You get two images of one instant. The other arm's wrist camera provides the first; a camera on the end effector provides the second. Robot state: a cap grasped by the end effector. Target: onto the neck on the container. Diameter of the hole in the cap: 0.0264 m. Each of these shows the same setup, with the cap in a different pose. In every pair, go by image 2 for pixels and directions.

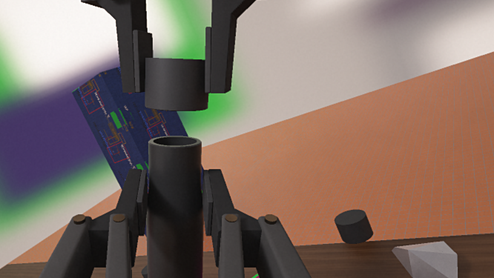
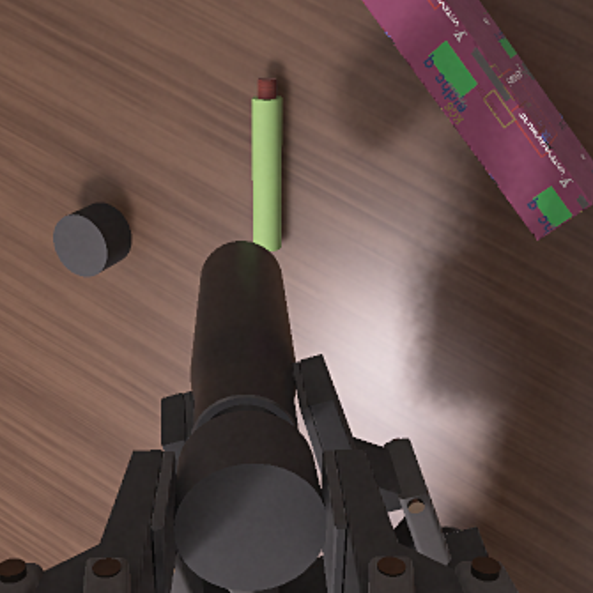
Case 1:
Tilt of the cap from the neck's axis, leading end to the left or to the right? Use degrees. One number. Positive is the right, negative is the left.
-2

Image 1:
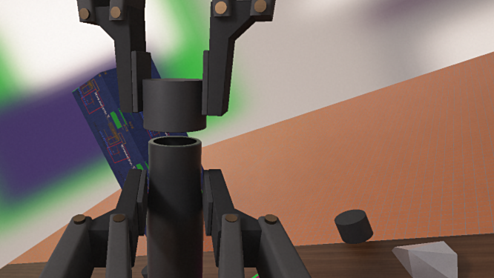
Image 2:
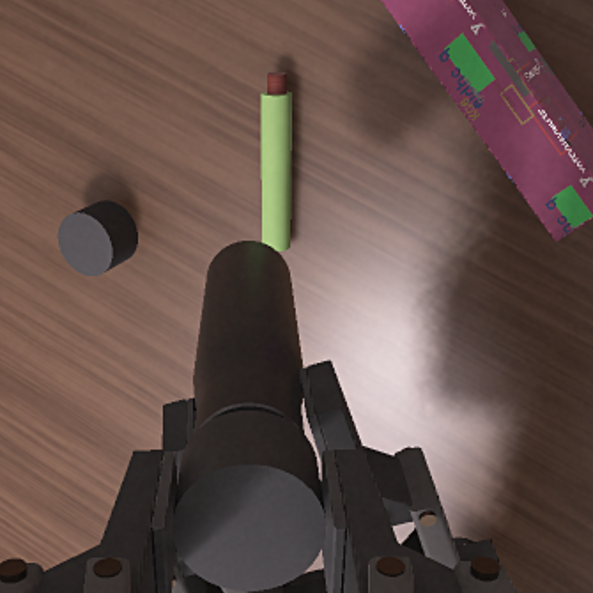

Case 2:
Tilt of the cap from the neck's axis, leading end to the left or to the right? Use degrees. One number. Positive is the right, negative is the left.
0

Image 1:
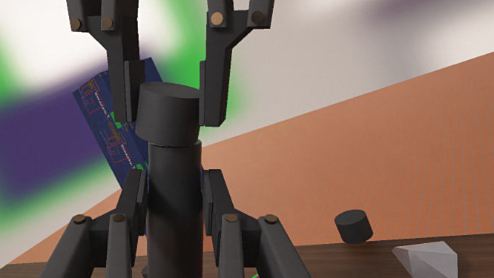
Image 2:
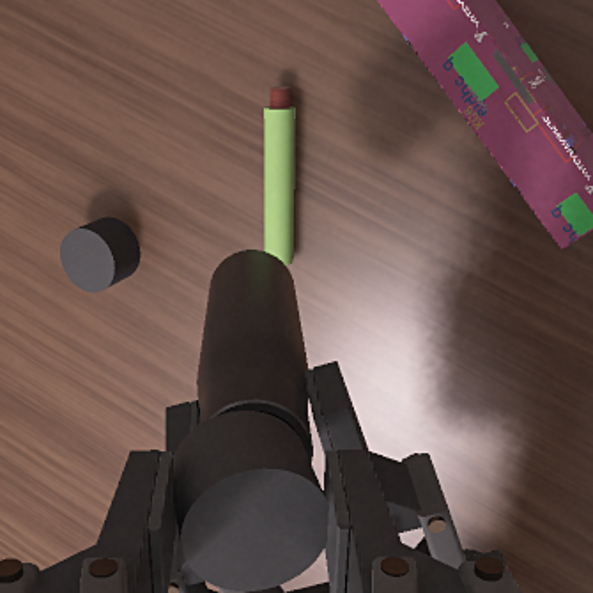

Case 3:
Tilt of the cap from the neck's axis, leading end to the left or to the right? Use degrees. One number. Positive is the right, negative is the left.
-10

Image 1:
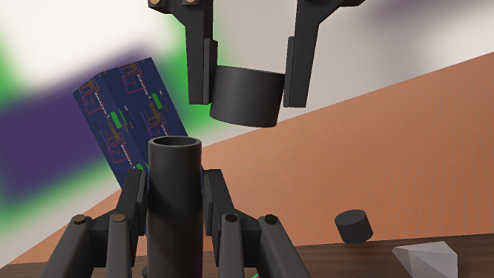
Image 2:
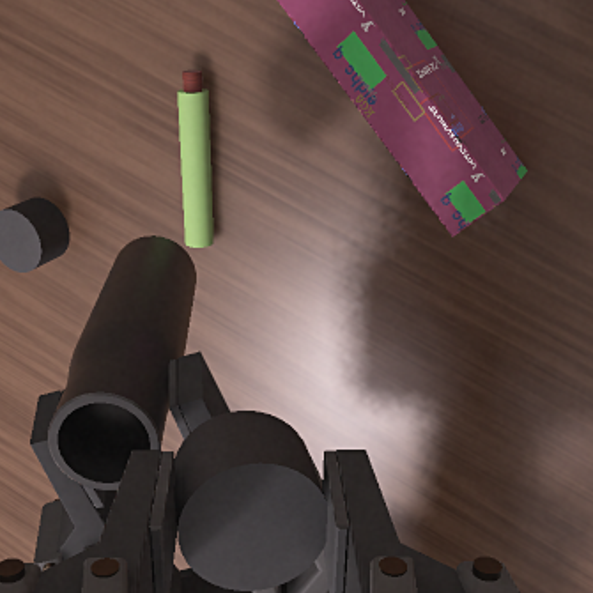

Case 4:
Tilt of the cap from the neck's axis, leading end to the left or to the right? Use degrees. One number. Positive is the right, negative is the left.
-7

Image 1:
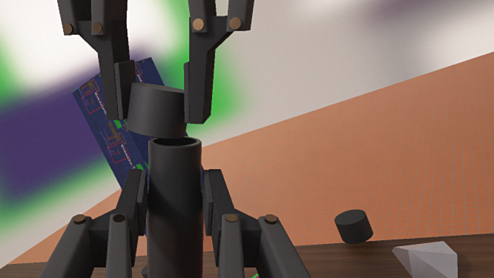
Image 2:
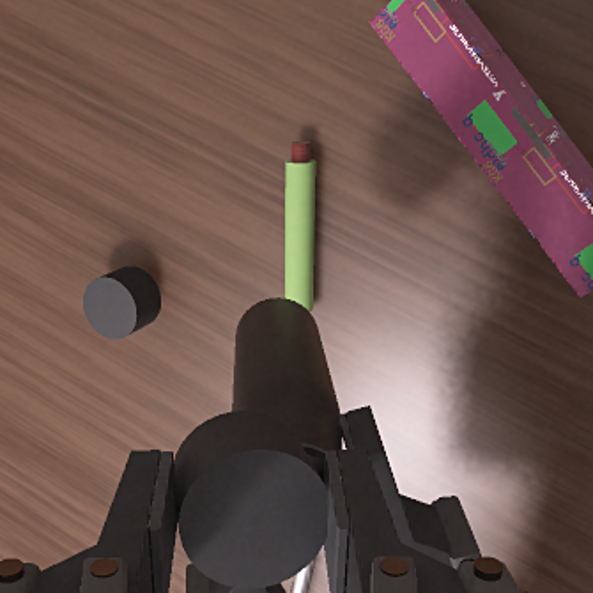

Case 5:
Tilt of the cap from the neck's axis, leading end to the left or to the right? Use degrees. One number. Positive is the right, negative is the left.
-9
